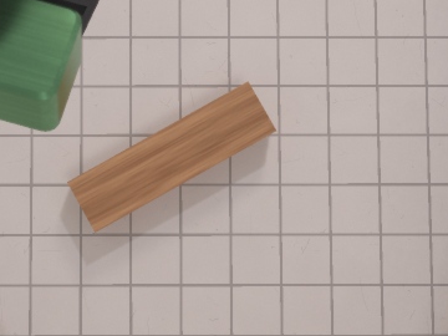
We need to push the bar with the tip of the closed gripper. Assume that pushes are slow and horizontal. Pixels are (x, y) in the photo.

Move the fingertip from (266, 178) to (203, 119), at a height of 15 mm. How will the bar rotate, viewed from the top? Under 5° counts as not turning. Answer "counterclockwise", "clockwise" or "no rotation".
counterclockwise
